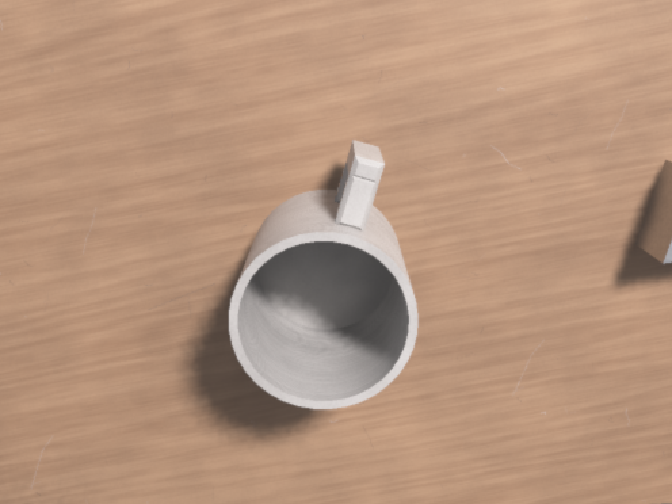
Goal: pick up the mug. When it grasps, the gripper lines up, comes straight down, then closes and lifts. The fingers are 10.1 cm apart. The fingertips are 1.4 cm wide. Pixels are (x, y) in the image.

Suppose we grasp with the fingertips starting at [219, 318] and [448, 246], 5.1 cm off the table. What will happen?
It's held firmly, and lifts cleanly.
